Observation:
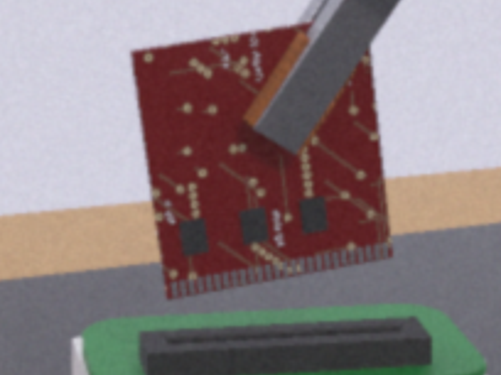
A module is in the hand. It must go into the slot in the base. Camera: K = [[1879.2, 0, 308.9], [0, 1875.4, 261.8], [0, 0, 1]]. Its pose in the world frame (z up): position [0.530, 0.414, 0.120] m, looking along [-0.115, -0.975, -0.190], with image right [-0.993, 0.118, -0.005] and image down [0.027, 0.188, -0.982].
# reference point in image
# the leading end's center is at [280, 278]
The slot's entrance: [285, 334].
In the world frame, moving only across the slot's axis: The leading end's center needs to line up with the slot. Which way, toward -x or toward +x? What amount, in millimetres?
1.5 mm -x
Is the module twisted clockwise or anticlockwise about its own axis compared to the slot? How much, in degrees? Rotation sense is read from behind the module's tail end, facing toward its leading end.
2 deg anticlockwise
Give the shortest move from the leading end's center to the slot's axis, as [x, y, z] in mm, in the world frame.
[-1.5, -0.3, 0.0]
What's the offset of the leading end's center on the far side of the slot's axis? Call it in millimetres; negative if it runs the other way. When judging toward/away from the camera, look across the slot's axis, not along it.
-0.5
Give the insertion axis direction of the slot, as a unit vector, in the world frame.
[0.01, -0.12, -0.99]
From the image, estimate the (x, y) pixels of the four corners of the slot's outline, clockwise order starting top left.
[165, 337], [399, 325], [404, 330], [167, 343]
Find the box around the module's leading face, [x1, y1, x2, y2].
[169, 256, 390, 300]
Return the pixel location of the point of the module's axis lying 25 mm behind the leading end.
[267, 174]
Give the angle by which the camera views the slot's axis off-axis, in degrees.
70
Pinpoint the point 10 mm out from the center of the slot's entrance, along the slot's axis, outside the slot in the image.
[286, 293]
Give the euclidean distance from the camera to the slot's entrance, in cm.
43.8 cm
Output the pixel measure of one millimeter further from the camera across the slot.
1.5
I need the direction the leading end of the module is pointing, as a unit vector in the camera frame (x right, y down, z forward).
[0.11, 0.94, 0.31]
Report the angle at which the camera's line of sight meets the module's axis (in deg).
71
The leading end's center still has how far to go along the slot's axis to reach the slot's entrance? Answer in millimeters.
13.9 mm
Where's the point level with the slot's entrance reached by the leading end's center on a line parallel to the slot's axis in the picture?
[279, 334]
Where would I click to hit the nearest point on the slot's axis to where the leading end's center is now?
[287, 277]
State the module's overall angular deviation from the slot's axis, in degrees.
8
